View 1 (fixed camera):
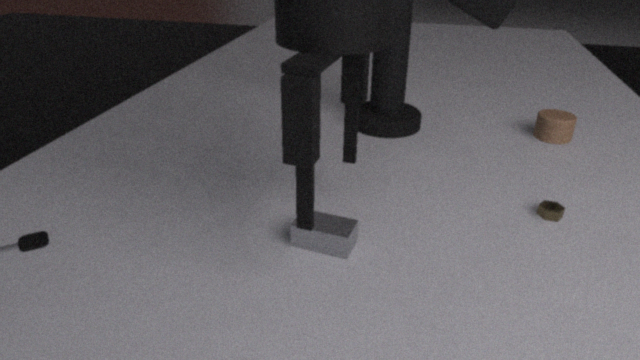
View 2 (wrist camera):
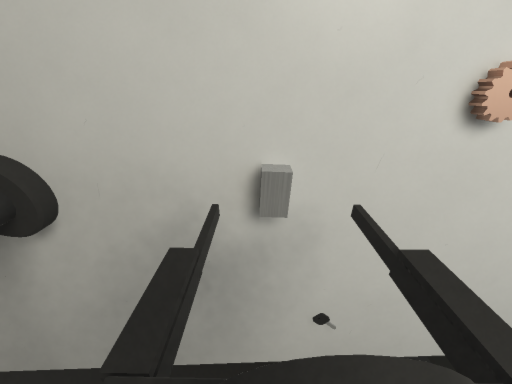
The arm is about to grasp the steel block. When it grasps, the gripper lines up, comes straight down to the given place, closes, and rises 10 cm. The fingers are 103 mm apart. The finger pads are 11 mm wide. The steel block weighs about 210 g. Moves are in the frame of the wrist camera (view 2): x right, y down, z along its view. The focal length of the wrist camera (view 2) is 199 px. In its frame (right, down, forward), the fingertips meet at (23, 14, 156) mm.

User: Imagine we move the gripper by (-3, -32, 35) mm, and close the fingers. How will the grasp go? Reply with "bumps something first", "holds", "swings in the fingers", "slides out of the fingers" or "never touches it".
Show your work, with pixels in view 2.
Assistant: Open fingertips: (222, 172) and (330, 172)
Their height above the table: 7 mm
Way in: clear.
The fingers overlap it by 13 mm from their tips.
Width at the pads: 27 mm
Once gripped, the pads press on it head-on.
Weight: about 210 g
Center of mass: (274, 191), 18 mm horizontally from the middle of where it's gripped
The pads can hold that.
Answer: holds

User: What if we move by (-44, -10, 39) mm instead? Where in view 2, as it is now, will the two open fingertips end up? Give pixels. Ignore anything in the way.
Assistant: (181, 195) and (286, 195)
